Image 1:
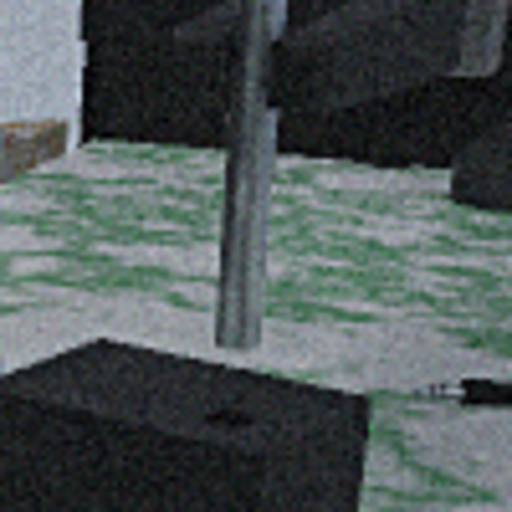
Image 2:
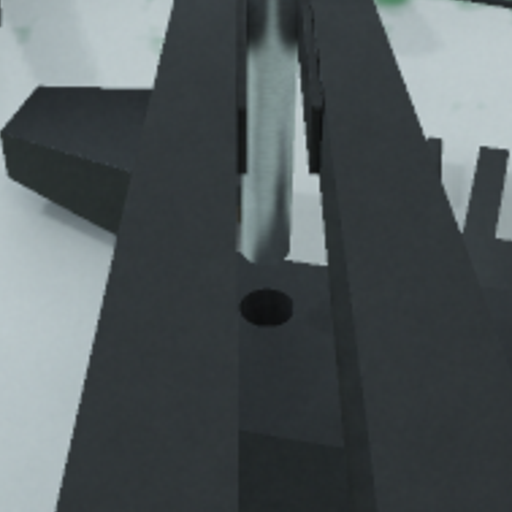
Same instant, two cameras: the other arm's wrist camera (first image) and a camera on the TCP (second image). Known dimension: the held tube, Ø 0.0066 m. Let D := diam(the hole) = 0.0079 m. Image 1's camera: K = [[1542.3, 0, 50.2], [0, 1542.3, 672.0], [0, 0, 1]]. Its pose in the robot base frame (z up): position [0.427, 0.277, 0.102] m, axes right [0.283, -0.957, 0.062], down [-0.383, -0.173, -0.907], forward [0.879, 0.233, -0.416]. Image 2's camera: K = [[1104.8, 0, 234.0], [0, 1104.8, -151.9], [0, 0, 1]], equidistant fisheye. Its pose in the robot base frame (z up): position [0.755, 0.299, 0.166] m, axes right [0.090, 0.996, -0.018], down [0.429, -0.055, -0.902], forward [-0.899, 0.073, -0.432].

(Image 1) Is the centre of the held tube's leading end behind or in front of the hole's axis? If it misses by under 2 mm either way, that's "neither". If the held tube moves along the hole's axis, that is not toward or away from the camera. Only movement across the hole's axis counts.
neither

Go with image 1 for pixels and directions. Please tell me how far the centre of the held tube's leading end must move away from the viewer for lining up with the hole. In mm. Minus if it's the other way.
0
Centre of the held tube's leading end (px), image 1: (237, 344)
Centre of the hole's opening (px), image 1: (229, 419)
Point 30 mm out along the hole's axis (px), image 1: (244, 212)
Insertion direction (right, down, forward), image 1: [-0.02, 0.88, 0.47]
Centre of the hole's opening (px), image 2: (267, 307)
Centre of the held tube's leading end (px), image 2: (265, 249)
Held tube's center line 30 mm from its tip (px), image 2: (270, 68)
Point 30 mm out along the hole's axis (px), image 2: (271, 143)
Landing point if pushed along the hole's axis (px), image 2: (264, 306)
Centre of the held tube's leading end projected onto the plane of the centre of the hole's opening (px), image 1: (231, 419)
